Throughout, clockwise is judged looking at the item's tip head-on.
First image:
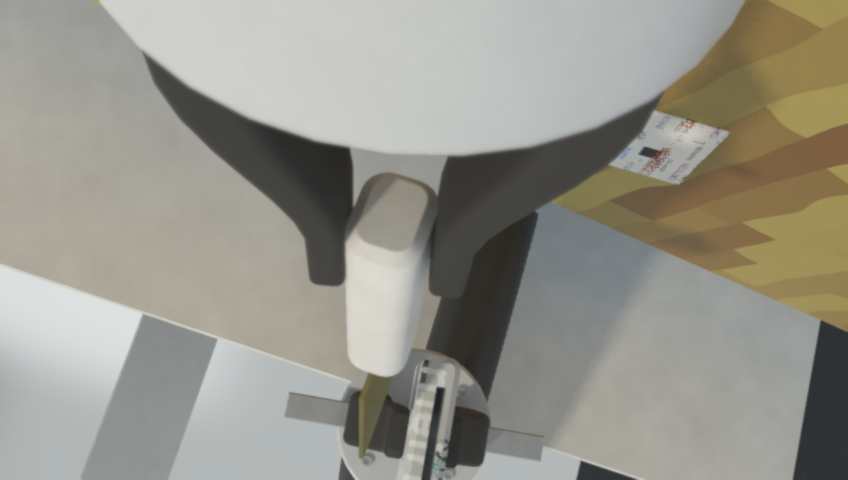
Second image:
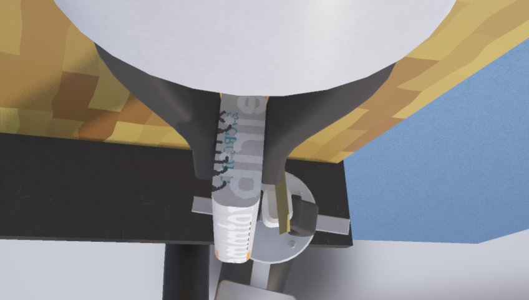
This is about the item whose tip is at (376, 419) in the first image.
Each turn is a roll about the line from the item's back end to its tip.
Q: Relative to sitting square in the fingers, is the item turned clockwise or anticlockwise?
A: Anticlockwise

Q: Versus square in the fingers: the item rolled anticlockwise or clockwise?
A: Anticlockwise

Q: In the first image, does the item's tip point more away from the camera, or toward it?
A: Away
